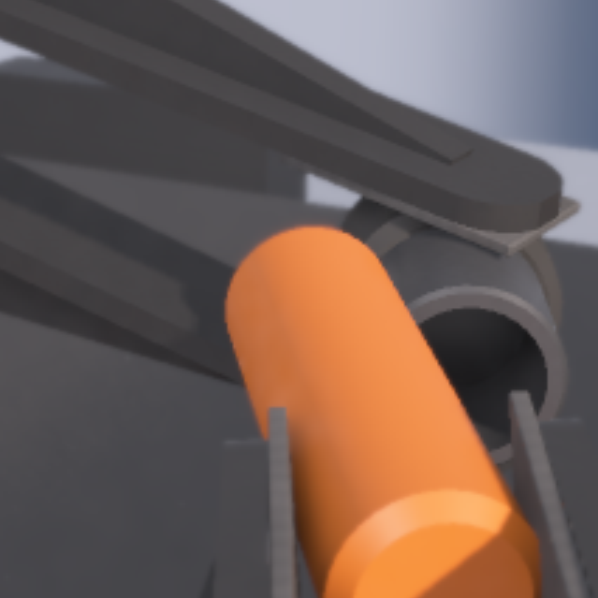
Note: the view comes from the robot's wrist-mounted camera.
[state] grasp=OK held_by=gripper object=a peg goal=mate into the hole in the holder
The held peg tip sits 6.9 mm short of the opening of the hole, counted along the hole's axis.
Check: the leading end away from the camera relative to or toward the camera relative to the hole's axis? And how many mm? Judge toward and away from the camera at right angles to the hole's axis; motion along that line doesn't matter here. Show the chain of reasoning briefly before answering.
Leading end at [306, 300], hole at [467, 382]
Gap along the axis ≈ 6.9 mm
Pushed straight in, it lands at [303, 261]
Its miss has a component of 143.3 px toward the camera
Scale that way ≈ 13.19 px/mm
Offset = 143.3 / 13.19 = 10.9 mm
Answer: 10.9 mm toward
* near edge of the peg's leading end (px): [295, 239]
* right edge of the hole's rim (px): [547, 370]
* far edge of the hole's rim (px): [478, 453]
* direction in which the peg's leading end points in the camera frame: [-0.13, -0.23, 0.96]
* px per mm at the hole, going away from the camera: 13.0
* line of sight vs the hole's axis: 26°
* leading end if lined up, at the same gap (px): [478, 426]
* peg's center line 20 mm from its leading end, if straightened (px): [314, 438]
